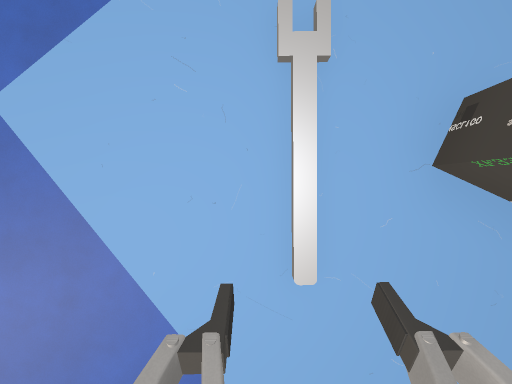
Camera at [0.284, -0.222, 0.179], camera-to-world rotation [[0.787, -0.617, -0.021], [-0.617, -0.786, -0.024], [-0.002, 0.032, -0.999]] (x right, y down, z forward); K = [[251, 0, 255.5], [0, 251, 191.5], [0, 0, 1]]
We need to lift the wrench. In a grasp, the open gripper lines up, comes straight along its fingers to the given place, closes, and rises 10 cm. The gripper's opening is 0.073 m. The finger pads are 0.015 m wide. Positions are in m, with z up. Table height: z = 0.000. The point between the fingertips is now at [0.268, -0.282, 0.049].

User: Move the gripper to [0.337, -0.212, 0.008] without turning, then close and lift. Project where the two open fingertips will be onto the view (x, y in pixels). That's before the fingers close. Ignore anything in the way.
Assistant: [255, 123] and [363, 122]

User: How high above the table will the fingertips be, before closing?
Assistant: 0.008 m

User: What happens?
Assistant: It's held firmly, and lifts cleanly.
